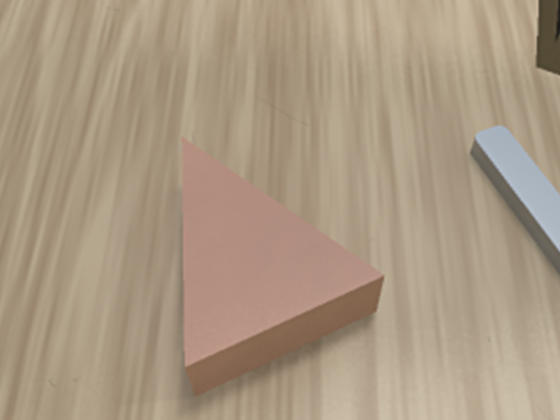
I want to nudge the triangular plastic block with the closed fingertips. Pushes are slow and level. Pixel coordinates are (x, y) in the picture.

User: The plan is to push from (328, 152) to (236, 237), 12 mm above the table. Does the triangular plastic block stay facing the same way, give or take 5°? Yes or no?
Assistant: No
